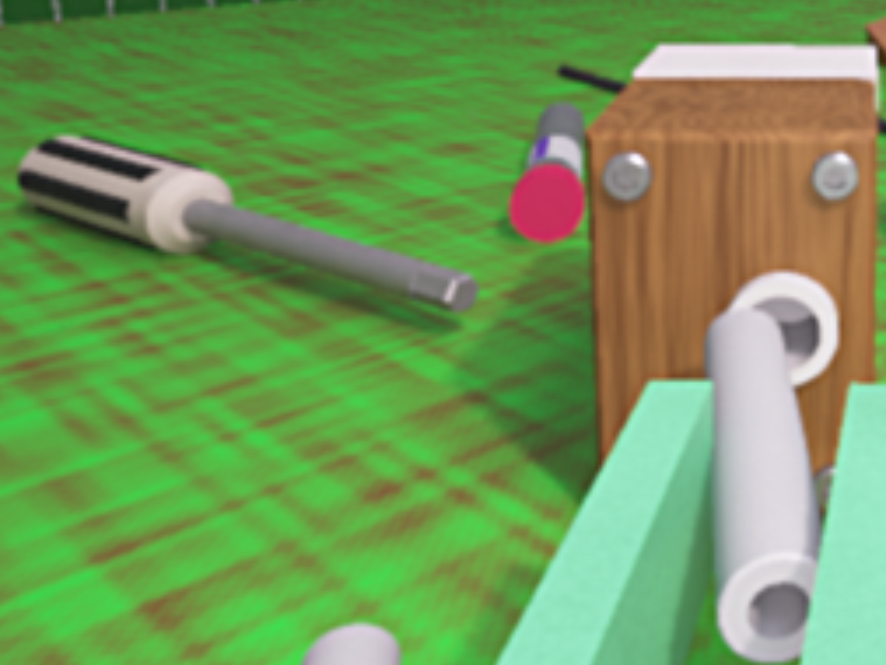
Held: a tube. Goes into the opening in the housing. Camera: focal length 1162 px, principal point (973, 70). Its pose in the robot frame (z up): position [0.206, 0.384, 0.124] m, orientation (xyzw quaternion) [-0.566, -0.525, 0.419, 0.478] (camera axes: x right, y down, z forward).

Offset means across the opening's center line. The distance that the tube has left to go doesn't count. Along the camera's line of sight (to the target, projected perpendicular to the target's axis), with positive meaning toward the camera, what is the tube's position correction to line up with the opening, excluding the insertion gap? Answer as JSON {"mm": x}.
{"mm": -1}
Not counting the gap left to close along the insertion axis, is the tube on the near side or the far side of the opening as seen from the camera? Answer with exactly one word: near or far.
near
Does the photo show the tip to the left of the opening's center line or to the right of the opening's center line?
left
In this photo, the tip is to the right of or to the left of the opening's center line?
left
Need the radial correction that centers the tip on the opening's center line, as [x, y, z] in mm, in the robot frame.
[0.0, 4.1, -1.8]
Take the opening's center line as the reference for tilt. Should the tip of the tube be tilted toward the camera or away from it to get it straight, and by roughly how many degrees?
Toward the camera, 3°
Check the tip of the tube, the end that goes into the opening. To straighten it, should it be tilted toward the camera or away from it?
Toward the camera
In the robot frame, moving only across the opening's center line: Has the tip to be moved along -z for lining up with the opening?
yes
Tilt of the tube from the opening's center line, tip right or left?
left
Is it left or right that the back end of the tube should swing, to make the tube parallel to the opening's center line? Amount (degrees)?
left, 8 degrees
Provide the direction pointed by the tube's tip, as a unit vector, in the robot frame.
[-0.99, -0.15, -0.02]
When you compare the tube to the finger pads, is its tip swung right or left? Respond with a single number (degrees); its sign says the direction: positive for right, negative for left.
-13
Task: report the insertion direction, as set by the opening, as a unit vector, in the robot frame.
[-1.00, 0.00, 0.00]
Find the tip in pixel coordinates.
(743, 344)
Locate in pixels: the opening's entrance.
(780, 334)
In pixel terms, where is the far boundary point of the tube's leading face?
(736, 381)
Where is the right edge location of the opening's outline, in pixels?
(821, 340)
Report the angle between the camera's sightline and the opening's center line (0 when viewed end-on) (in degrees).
24 degrees
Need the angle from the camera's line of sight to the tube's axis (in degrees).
23 degrees
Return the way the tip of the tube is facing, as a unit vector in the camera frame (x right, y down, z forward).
[-0.24, -0.17, 0.96]
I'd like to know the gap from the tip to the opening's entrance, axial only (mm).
7 mm
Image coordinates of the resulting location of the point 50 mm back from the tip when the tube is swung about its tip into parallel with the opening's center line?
(685, 602)
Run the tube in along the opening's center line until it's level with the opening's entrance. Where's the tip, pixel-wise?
(748, 322)
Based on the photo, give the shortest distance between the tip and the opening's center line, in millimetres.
4 mm
